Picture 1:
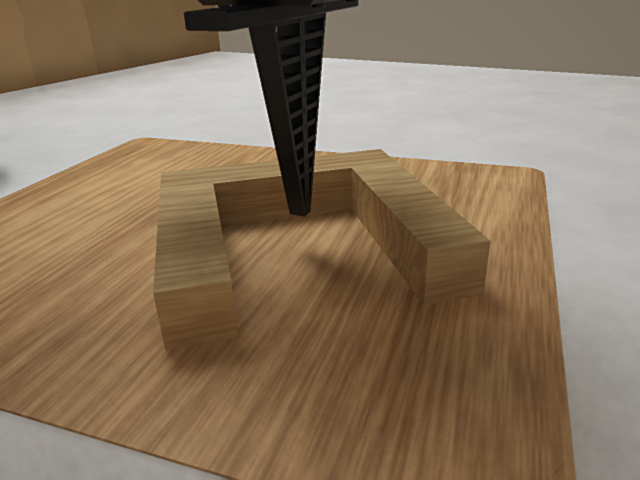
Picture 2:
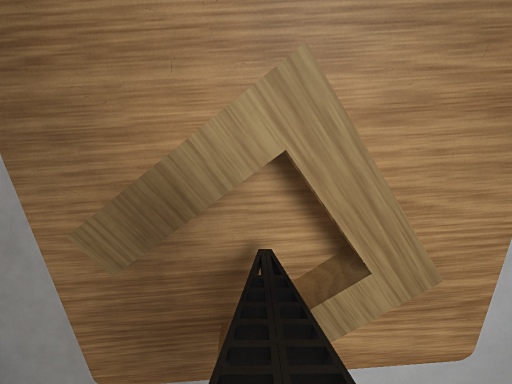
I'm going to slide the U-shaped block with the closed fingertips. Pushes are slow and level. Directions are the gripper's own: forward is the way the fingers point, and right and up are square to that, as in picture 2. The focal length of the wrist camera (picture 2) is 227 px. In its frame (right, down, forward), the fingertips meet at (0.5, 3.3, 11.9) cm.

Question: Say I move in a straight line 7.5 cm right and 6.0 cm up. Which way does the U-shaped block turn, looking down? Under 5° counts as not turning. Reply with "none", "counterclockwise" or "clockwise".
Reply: none
